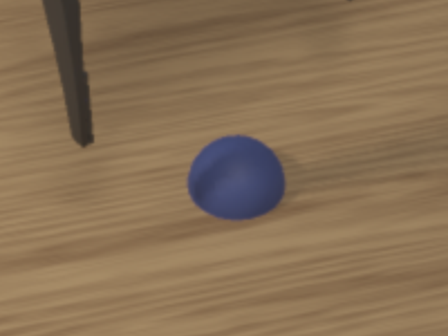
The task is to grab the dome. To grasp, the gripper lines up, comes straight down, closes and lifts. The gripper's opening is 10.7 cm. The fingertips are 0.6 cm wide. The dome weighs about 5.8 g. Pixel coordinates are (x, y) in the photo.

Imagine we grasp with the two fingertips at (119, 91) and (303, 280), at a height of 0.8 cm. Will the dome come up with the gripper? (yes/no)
no
